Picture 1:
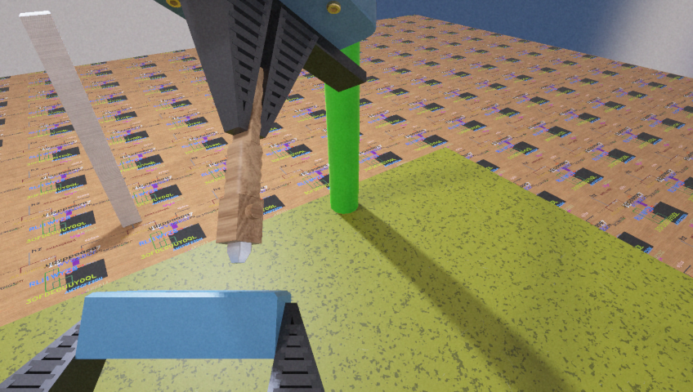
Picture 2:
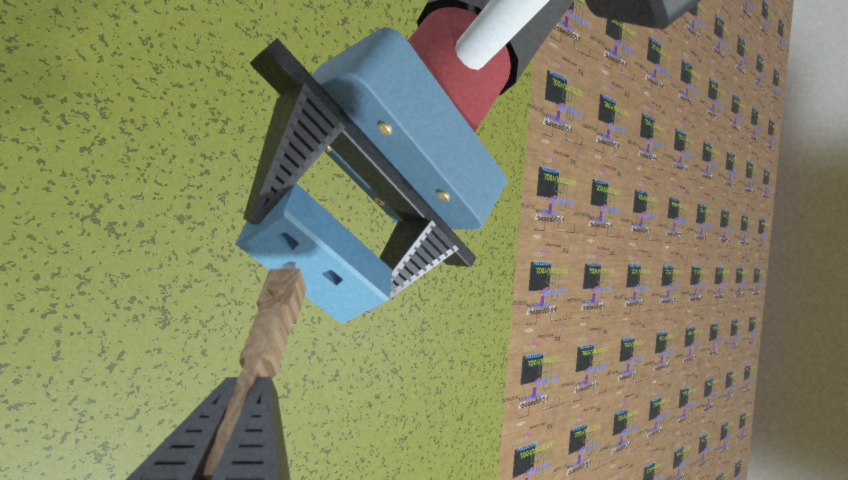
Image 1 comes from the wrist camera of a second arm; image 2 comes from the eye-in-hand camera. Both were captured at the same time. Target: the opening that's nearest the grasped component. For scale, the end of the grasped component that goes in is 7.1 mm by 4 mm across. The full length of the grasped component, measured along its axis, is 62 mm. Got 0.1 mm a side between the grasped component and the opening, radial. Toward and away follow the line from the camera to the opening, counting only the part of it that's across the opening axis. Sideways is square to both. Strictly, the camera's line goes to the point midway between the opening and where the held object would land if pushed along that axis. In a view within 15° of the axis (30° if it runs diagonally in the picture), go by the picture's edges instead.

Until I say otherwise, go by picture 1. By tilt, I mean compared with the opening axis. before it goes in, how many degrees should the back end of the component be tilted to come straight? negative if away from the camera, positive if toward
+2°
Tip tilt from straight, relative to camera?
2° toward the camera.
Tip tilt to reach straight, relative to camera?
2° away from the camera.
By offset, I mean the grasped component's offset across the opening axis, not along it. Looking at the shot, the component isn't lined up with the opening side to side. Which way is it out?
Left
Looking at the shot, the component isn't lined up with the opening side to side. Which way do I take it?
Right
